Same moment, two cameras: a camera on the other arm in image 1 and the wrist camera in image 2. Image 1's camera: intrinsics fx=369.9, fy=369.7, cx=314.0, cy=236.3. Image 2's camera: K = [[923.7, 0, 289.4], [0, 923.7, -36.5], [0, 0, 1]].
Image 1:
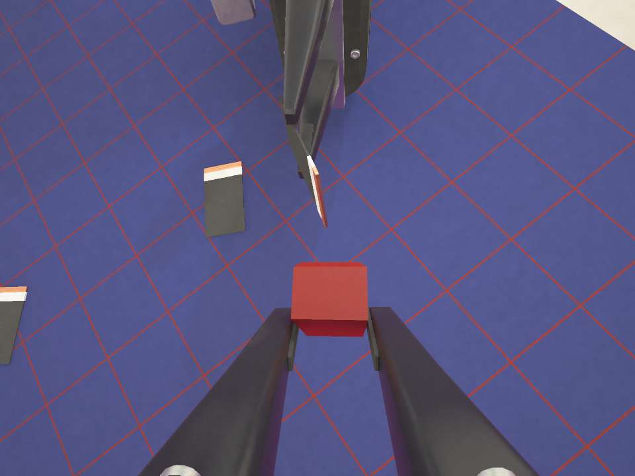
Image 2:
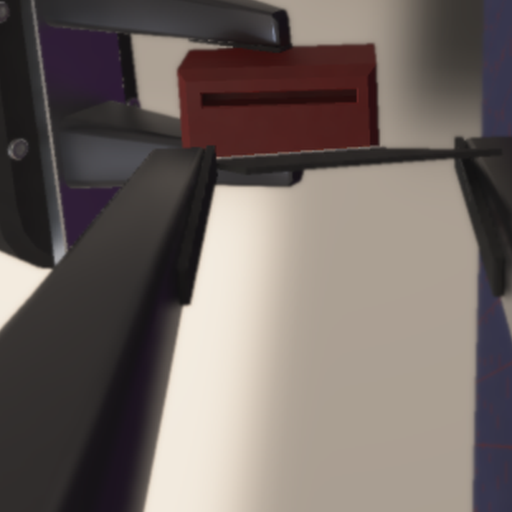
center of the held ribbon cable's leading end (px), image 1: [322, 203]
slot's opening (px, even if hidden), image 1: [320, 278]
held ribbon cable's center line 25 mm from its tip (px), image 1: [302, 160]
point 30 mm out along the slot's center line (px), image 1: [322, 195]
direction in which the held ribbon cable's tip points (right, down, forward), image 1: [0.30, 0.74, -0.61]
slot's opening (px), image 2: [279, 98]
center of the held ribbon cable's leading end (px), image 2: [283, 156]
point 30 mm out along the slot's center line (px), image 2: [264, 160]
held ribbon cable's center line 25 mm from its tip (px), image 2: [319, 158]
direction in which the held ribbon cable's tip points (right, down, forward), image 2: [-0.20, 0.19, 0.96]
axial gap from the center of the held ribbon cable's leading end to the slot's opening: 28 mm
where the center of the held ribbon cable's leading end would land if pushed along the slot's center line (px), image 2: [293, 97]
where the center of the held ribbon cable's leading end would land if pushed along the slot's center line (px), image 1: [320, 280]
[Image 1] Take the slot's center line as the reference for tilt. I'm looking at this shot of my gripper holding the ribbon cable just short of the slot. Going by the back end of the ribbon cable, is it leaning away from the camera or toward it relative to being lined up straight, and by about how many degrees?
Away from the camera, 18°
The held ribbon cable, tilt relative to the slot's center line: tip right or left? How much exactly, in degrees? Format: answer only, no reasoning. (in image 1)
19° right
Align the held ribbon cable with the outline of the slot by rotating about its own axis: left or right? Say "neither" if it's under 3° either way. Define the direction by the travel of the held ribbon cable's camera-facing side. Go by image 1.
neither
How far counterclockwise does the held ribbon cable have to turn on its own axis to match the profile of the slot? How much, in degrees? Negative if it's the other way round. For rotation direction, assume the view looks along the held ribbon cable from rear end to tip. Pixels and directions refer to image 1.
1
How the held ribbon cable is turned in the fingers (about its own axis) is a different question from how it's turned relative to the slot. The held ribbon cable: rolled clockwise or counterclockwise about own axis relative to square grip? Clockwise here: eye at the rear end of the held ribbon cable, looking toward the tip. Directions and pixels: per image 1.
counterclockwise
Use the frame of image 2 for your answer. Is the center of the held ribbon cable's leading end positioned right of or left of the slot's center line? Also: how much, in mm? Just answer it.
3 mm right
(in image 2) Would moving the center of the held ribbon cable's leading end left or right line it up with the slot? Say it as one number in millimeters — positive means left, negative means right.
3
